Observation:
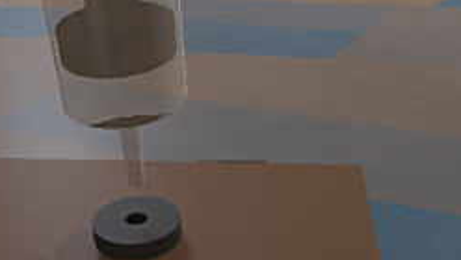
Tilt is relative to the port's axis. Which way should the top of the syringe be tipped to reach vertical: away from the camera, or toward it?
away
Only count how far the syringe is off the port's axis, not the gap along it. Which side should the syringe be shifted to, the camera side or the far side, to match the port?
The camera side, 4.0 mm.
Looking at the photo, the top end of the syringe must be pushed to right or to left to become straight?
right
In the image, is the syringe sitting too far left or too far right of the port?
Right
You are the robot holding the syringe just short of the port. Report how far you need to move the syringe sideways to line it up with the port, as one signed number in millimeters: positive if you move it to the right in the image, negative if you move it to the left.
-1.0 mm
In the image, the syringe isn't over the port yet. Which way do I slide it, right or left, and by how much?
Left, 1.0 mm
